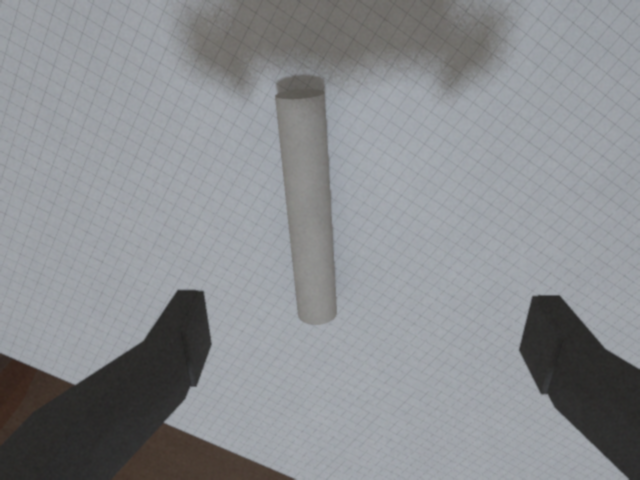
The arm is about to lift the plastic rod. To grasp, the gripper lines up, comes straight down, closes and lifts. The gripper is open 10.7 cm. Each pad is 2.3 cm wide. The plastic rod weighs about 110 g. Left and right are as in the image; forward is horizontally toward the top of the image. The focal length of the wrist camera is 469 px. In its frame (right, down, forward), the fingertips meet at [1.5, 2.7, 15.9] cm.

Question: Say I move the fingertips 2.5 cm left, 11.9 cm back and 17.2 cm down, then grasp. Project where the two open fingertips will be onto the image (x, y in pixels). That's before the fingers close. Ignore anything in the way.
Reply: [247, 304] and [383, 306]

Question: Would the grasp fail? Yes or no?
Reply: No
